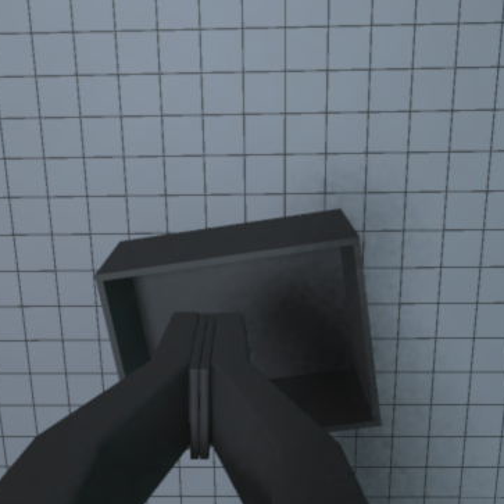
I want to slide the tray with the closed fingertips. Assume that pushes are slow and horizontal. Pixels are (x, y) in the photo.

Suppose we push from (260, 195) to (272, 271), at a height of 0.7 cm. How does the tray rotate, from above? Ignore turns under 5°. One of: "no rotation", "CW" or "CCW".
CW
